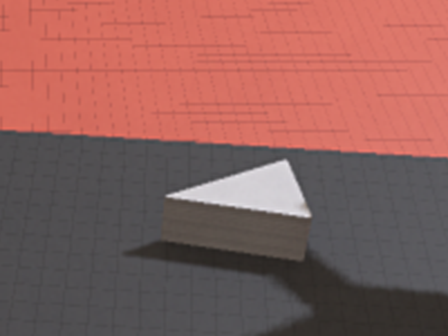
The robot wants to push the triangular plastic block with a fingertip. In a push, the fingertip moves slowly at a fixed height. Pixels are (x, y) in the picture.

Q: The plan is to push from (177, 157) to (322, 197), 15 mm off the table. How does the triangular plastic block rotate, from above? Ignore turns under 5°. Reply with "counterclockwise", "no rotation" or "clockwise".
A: clockwise
